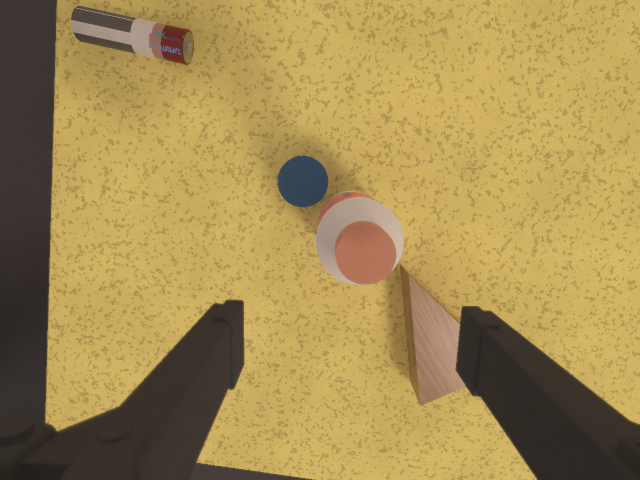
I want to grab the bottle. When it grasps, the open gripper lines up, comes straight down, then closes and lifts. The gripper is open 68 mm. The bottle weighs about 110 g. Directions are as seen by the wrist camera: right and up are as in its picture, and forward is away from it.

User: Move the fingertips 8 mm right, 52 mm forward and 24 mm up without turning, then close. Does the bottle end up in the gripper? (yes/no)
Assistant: no
